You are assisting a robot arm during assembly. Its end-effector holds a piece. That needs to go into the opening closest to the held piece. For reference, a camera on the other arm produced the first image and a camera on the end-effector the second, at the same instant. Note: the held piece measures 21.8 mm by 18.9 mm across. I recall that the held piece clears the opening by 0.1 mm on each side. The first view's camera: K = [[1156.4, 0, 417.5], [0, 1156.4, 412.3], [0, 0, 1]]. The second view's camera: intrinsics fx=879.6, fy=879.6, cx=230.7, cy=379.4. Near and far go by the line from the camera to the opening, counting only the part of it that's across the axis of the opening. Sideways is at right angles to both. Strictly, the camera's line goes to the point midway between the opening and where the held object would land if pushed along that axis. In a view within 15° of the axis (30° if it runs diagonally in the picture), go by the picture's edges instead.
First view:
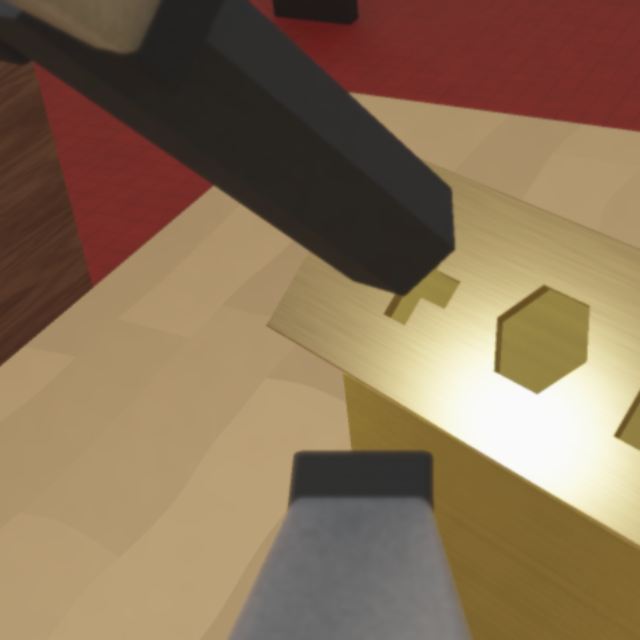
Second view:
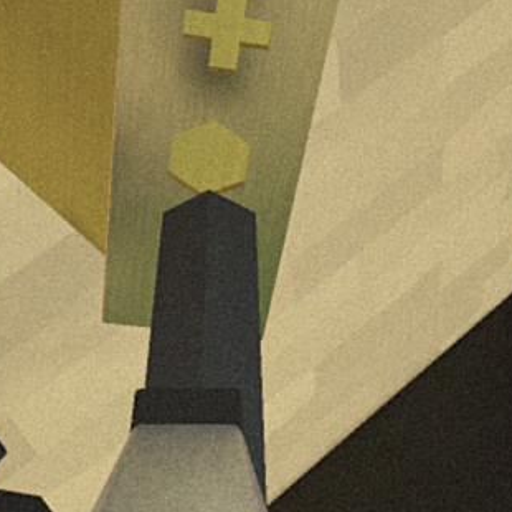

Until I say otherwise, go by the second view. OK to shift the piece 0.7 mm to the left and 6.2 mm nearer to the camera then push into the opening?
No. That move goes the wrong way. Turn the piece 8.3° clockwise, as seen from its rear end. Move the piece 0.7 mm to the left and 6.2 mm further from the camera. Then slide it straight in.
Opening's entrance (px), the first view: (540,339)
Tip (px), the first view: (402,235)
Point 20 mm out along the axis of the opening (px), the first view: (492,300)
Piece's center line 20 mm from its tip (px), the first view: (331,179)
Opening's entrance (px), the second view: (209,161)
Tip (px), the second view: (209,235)
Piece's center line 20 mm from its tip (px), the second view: (207,294)
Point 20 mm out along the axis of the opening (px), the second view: (207,204)
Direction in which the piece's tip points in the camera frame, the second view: [0.00, -0.68, 0.73]
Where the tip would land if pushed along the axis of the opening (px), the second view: (212,138)
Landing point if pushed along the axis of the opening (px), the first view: (515,326)
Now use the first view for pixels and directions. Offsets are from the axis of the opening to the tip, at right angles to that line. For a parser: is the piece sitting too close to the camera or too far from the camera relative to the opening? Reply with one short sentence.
It is too far from the camera.
